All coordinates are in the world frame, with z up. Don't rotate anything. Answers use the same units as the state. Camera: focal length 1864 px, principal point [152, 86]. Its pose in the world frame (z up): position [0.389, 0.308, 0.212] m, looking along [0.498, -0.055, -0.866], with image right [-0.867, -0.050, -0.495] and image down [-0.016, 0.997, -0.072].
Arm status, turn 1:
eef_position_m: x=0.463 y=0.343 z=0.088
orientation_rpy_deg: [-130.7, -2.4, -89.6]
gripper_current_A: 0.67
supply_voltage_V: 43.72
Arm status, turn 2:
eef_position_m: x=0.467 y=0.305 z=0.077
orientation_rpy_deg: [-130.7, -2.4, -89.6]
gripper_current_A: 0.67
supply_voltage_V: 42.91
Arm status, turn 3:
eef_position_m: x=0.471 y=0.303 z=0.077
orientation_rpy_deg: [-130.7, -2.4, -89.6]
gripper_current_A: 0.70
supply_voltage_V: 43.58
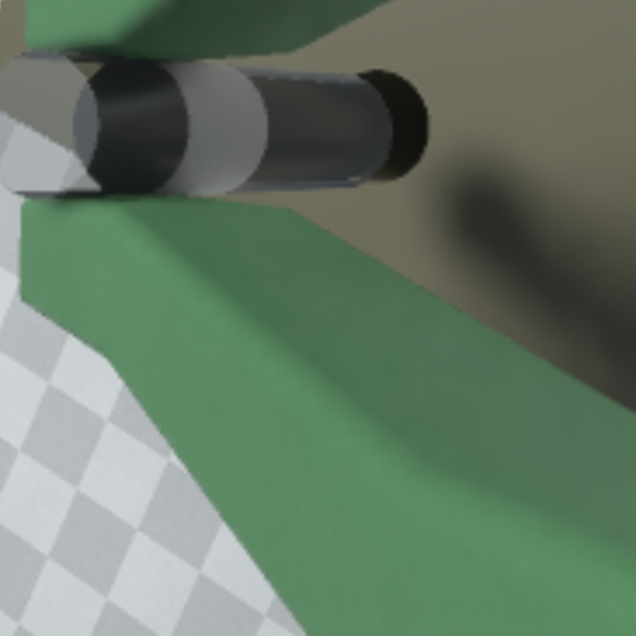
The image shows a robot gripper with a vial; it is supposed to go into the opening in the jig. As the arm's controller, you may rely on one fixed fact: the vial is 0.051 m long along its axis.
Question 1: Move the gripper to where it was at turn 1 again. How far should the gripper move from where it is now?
x=-0.008 y=0.040 z=0.011
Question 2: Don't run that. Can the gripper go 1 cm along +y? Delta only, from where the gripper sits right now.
x=0.000 y=0.010 z=0.000
